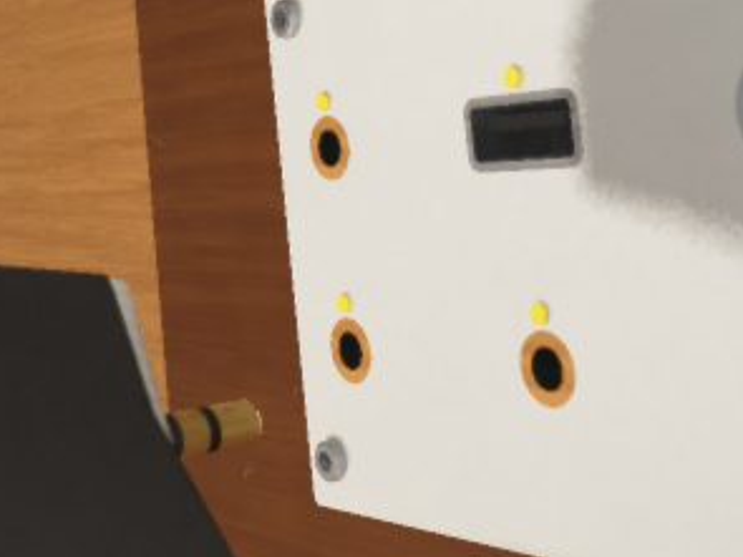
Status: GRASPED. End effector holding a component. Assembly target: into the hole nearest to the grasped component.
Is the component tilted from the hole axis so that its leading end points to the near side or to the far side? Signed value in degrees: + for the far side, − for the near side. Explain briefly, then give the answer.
If it were straight, the component would be seen about 58° from end-on
It's seen about 56° from end-on
Its rear end leans 58 - 56 = 2° to the near side, so its leading end points to the far side
Answer: 2
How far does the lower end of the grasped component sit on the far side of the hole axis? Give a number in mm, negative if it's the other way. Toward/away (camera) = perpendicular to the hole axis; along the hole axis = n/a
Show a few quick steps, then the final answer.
Leading end at [252, 420], hole at [547, 369]
Gap along the axis ≈ 30.9 mm
Pushed straight in, it lands at [553, 373]
Its miss has a component of 4.5 px to the near side
Scale that way ≈ 7.95 px/mm
Offset = 4.5 / 7.95 = 0.6 mm
Answer: -0.6
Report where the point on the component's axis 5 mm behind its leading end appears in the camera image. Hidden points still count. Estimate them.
[200, 430]
